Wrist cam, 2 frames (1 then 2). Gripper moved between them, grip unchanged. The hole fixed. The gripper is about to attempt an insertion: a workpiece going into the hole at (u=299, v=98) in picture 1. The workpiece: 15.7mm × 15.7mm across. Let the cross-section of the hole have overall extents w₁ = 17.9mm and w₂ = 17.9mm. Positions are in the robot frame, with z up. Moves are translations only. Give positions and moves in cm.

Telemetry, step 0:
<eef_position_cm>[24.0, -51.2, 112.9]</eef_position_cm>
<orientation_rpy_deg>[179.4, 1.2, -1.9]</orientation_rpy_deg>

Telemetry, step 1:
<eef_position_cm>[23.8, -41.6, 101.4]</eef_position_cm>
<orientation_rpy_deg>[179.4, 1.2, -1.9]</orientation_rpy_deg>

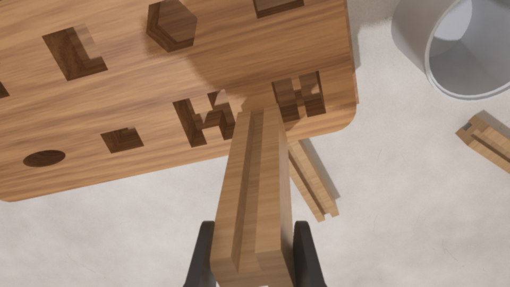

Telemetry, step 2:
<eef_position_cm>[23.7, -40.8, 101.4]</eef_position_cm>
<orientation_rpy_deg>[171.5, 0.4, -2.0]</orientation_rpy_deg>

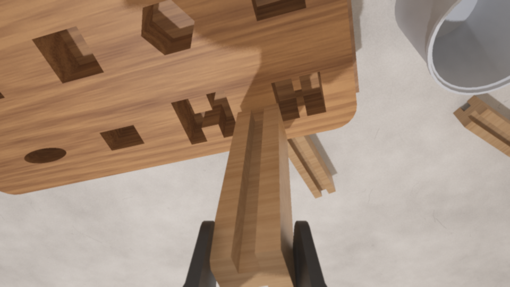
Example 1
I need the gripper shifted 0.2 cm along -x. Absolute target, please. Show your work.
Now at [23.7, -40.8, 101.4]
Move by [-0.2, 0.0, 0.0]
x: 23.7 - 0.2 = 23.5
y: -40.8 + 0.0 = -40.8
z: 101.4 + 0.0 = 101.4
Answer: [23.5, -40.8, 101.4]
